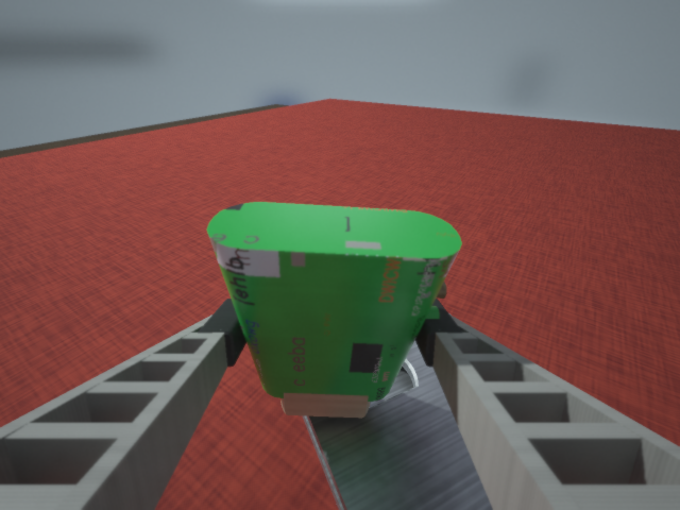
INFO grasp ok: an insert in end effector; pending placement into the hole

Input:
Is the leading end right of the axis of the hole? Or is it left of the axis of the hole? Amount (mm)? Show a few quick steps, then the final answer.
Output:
Leading end at [325, 393], hole at [372, 378]
Gap along the axis ≈ 3.3 mm
Pushed straight in, it lands at [326, 399]
Its miss has a component of 46.2 px left
Scale that way ≈ 2.98 px/mm
Offset = 46.2 / 2.98 = 15.5 mm
Answer: 15.5 mm left

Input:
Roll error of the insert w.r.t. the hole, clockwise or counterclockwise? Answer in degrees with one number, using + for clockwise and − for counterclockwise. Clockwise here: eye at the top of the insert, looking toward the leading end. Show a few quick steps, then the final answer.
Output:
Across its leading end, its midline runs from [283, 391] to [368, 394]
Matched to the hole, that would run from [284, 408] to [362, 378]
So it's rolled about 25° clockwise
Answer: +25

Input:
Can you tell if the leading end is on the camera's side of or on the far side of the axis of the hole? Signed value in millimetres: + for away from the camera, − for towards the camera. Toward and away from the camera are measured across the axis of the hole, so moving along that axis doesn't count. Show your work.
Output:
Leading end at [325, 393], hole at [372, 378]
Gap along the axis ≈ 3.3 mm
Pushed straight in, it lands at [326, 399]
Its miss has a component of 22.9 px towards the camera
Scale that way ≈ 2.65 px/mm
Offset = 22.9 / 2.65 = 8.6 mm
Answer: -8.6
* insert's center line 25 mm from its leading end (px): [329, 338]
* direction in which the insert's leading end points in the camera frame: [-0.06, 0.84, 0.54]
